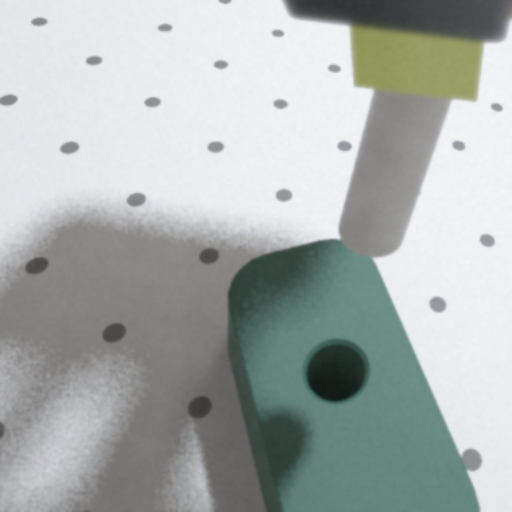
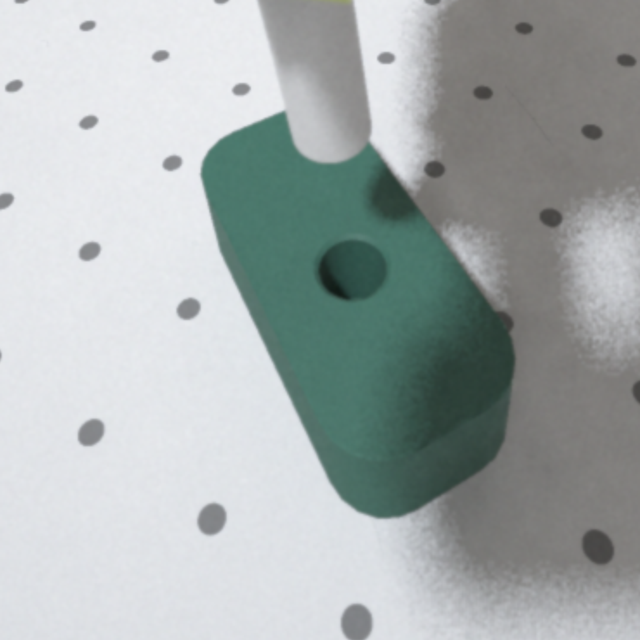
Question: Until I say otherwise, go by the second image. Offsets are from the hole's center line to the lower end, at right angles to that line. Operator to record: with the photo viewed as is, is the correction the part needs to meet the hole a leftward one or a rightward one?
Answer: Rightward
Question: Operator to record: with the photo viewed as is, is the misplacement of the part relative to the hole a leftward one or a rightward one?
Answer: Leftward
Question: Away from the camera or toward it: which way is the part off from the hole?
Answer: toward
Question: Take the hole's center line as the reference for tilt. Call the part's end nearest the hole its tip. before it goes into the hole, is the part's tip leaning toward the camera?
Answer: no
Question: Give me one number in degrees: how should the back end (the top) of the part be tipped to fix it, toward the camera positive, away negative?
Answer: -6°
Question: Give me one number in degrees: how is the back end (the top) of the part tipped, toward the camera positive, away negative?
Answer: +6°
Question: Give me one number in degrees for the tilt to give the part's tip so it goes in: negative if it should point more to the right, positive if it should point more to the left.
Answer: +3°
